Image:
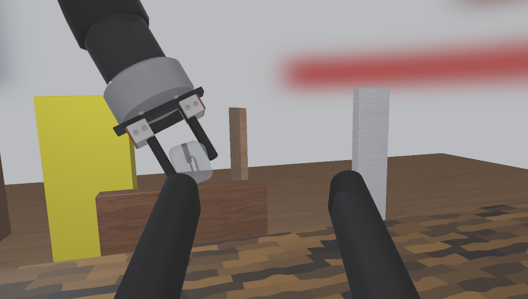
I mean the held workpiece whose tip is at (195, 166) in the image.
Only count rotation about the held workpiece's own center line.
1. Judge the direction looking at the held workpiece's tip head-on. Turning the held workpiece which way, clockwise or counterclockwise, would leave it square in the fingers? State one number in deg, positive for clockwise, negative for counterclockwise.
-10
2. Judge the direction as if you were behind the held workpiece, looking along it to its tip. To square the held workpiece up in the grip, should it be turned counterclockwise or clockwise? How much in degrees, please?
10° clockwise
